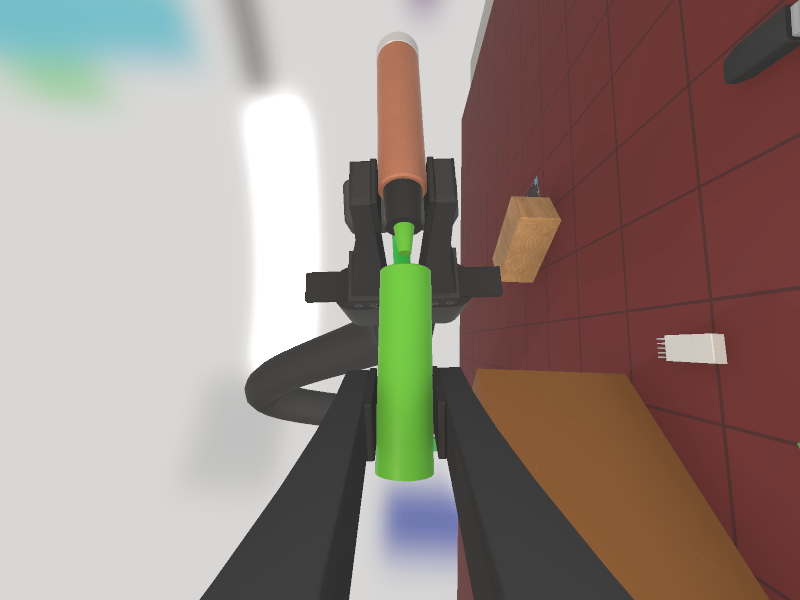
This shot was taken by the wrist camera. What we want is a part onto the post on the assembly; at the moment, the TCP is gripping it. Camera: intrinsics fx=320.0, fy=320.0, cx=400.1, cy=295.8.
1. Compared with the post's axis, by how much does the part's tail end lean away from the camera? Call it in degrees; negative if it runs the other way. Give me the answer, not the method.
5
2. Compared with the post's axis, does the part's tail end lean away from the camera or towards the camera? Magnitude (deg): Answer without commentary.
away, 5°
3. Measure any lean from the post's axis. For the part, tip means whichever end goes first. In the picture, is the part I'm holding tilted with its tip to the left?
No
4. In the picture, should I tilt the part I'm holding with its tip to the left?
Yes
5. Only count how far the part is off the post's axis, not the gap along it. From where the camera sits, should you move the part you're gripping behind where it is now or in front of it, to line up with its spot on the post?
In front
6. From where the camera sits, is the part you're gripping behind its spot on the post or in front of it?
Behind
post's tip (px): [404, 253]
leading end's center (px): [405, 271]
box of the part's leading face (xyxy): [380, 262, 431, 278]
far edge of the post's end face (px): [405, 256]
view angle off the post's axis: 63°
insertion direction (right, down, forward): [-0.03, -0.95, 0.33]
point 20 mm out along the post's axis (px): [407, 319]
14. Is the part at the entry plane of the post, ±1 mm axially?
no
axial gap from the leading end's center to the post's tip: 4.0 mm
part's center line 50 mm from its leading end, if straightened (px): [412, 456]
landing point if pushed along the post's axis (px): [405, 259]
